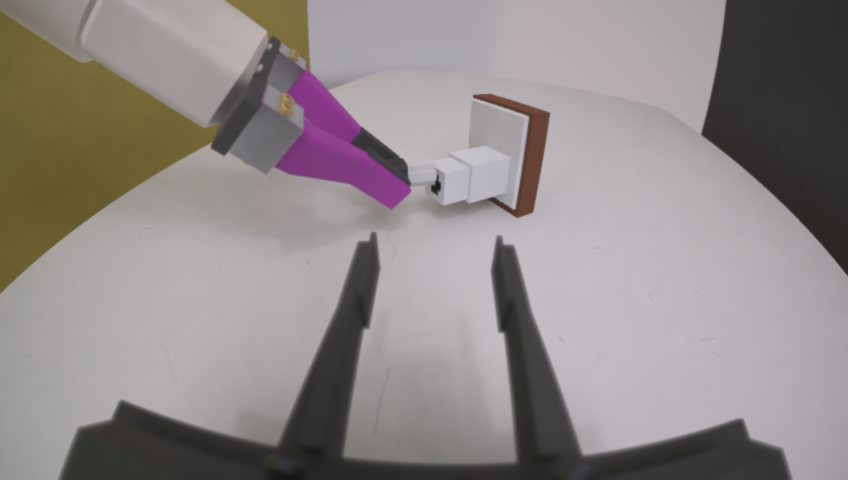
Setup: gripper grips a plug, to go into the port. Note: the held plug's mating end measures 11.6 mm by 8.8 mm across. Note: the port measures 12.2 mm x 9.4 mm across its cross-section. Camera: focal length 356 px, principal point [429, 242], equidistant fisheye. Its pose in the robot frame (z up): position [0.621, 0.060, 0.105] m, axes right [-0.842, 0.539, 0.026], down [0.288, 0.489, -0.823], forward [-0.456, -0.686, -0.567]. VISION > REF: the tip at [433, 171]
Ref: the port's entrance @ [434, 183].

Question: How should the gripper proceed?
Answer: Tilt the plug's back end 7° toward the bottom of the picture and 14° nearer to the camera, pivoting on its tip. Move the plug 6 mm toward the bottom of the picture and 3 mm further from the camera. Then push it straight in.
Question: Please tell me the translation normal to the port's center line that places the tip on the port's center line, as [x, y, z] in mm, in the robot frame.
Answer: [0.0, 0.0, -7.0]
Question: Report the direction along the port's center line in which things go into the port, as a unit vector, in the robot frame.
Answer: [-1.00, 0.00, 0.00]
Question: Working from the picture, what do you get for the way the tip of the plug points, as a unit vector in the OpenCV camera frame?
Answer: [0.96, -0.16, 0.25]
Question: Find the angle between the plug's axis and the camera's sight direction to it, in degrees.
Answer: 73°
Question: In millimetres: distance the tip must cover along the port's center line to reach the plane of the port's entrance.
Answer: 1 mm
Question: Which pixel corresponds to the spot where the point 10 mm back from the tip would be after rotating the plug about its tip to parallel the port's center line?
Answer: [417, 175]
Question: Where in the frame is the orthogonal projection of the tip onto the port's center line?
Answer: [433, 183]
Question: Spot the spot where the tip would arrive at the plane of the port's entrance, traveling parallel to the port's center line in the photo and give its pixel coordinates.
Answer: [435, 171]
